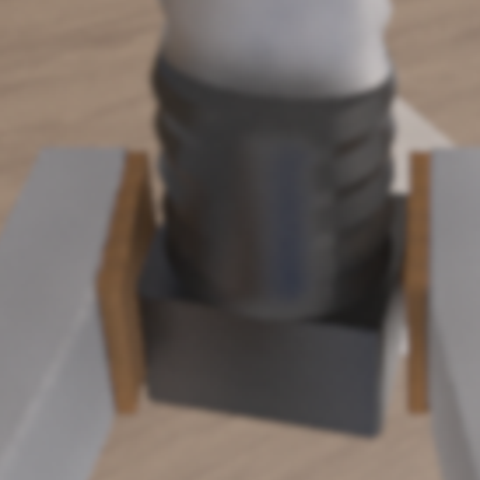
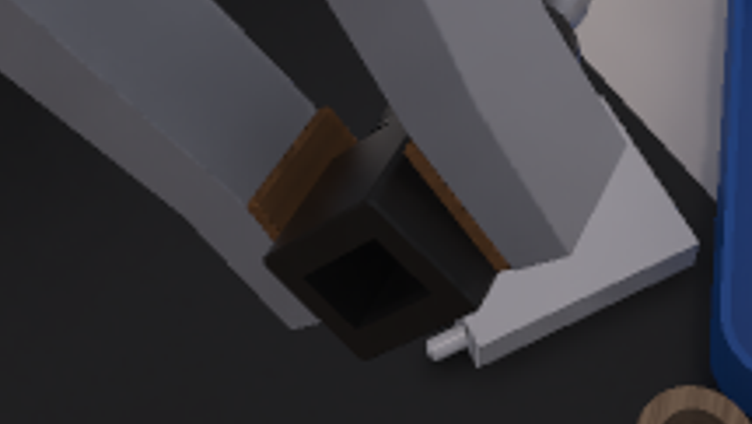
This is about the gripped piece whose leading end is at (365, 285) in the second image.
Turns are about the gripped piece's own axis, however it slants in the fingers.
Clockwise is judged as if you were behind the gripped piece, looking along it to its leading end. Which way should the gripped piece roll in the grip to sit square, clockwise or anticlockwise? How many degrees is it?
9.2° anticlockwise
